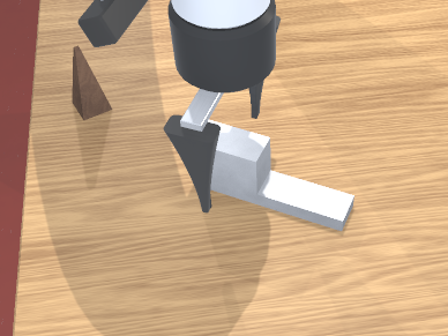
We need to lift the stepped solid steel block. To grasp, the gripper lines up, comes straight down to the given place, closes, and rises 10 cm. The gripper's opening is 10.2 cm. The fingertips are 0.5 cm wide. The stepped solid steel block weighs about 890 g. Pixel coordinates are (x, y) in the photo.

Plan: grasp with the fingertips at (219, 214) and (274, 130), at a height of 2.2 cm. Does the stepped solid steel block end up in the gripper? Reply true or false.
true
